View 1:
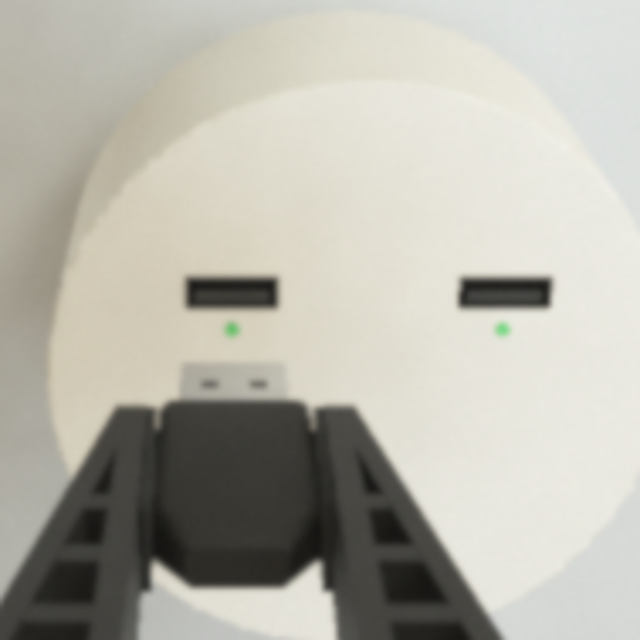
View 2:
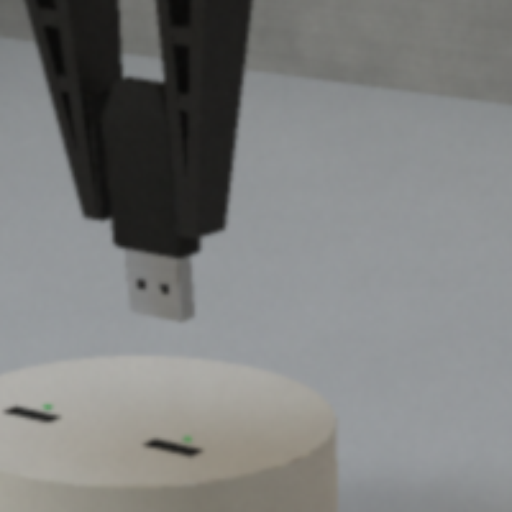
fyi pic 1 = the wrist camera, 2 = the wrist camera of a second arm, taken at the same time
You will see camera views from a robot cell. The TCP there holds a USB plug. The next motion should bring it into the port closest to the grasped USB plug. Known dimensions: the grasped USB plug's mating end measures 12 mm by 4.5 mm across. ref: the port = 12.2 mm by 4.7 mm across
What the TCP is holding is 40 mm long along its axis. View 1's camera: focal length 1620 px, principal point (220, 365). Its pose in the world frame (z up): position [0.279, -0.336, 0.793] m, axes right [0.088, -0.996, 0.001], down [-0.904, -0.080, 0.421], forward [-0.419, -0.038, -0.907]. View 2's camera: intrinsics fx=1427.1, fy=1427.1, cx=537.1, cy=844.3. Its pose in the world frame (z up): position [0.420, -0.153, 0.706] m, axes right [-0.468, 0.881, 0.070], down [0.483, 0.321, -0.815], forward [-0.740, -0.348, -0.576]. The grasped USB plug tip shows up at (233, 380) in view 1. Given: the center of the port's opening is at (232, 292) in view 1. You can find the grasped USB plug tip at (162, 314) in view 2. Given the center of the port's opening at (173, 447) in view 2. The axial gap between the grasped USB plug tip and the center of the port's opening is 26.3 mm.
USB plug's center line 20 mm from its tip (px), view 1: (235, 463)
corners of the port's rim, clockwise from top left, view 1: (184, 275), (279, 275), (279, 309), (184, 309)
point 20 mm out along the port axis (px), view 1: (233, 357)
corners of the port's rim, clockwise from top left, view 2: (140, 445), (154, 438), (205, 450), (191, 457)
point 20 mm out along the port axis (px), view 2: (165, 348)
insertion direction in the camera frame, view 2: [-0.07, 0.81, 0.58]
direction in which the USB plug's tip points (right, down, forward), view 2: [-0.07, 0.81, 0.58]
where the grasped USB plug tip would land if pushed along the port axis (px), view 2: (173, 447)
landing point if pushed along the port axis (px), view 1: (232, 292)
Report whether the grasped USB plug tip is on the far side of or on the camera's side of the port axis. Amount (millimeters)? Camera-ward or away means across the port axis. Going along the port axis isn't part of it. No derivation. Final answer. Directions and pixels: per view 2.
0.0 mm
